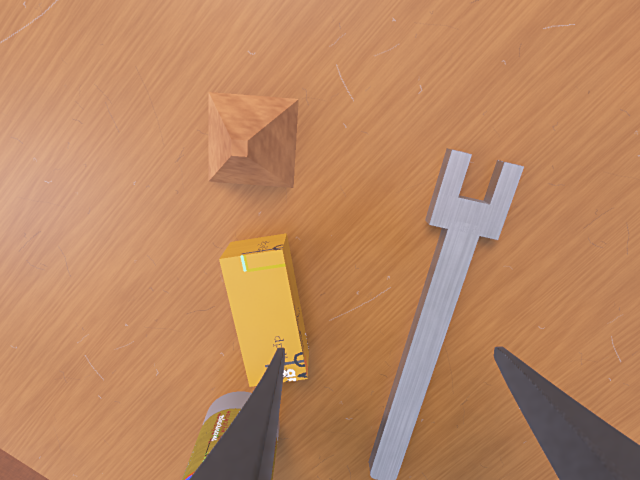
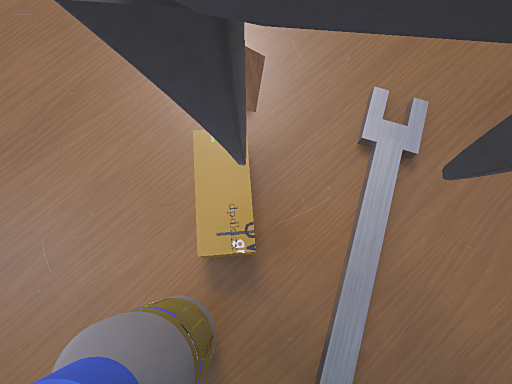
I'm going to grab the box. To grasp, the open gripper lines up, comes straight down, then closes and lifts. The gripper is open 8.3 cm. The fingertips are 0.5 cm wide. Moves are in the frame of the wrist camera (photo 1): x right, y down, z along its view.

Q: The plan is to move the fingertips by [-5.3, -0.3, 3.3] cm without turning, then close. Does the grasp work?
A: No

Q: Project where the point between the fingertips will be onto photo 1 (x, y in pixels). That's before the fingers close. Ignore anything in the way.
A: [265, 328]

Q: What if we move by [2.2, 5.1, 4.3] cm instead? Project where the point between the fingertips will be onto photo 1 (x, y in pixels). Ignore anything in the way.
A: [420, 435]

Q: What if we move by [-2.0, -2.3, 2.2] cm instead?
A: [337, 288]

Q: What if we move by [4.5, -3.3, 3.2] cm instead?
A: [474, 264]
